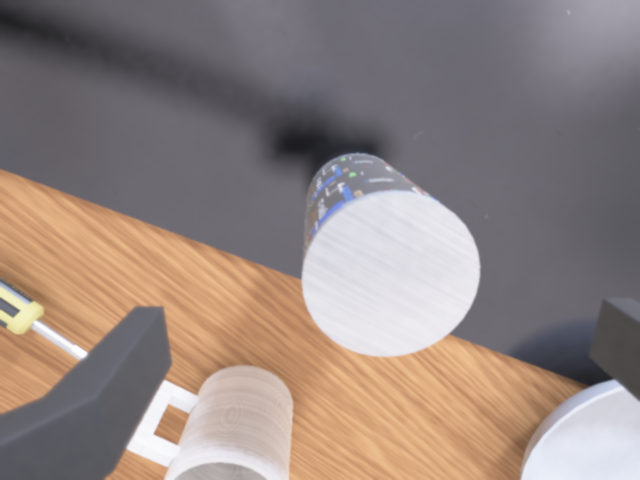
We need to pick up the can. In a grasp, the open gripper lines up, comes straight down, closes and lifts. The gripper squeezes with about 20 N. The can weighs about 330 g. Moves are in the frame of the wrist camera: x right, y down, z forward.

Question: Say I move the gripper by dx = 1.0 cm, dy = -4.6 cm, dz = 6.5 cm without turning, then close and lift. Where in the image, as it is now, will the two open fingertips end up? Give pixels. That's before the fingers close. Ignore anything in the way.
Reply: [255, 183] and [507, 180]

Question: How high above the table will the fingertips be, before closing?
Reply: 9.7 cm

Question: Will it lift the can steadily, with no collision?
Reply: No

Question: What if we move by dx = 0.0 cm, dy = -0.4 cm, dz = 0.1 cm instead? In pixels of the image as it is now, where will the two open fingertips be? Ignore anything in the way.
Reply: [170, 318] and [592, 311]

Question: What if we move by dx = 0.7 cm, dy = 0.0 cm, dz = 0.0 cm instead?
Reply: [196, 336] and [622, 328]
